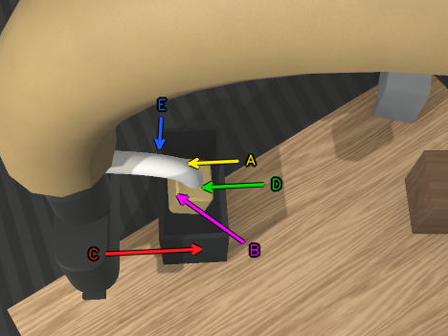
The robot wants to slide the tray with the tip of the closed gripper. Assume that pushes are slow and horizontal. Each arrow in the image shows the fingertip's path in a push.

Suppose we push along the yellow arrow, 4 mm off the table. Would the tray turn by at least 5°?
Yes.
